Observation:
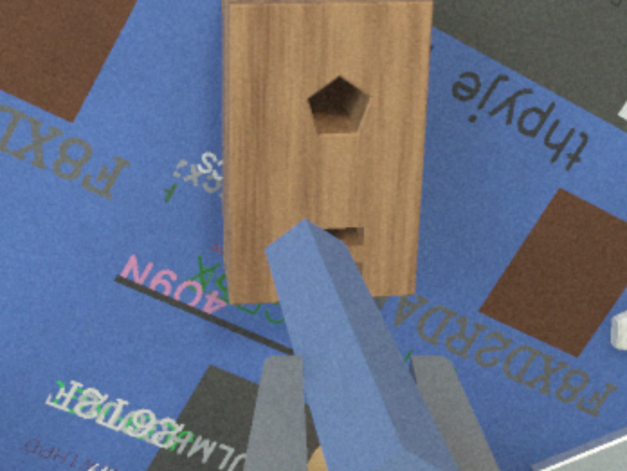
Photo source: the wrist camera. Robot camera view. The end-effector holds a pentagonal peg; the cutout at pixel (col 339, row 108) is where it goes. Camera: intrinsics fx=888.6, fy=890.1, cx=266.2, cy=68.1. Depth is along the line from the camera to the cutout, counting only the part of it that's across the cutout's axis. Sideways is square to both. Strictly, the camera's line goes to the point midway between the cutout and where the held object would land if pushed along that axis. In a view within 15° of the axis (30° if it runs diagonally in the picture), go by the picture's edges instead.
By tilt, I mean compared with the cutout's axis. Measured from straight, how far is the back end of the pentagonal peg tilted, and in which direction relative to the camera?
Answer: 3°, toward the camera
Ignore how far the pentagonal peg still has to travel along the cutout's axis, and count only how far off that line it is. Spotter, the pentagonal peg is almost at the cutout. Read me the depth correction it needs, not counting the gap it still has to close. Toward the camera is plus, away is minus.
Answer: +2.2 mm
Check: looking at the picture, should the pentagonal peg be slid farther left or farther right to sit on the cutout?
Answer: Farther right
